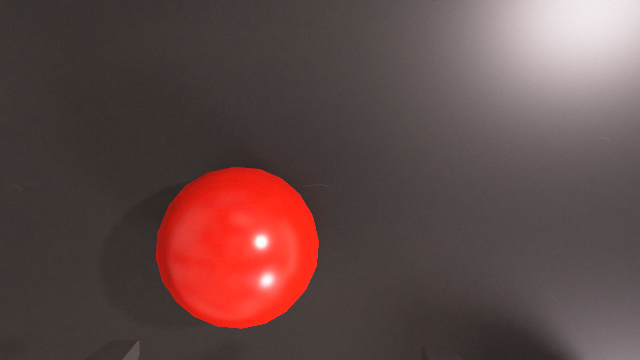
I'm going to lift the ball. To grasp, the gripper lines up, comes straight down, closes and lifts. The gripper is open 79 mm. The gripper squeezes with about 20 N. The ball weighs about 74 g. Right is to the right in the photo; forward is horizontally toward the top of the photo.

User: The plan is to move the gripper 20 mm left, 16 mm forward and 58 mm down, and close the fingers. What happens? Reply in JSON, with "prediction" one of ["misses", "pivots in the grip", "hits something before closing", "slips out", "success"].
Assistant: {"prediction": "success"}

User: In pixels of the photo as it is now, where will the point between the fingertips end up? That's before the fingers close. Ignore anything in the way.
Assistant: [240, 240]

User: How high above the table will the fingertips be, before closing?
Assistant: 31 mm
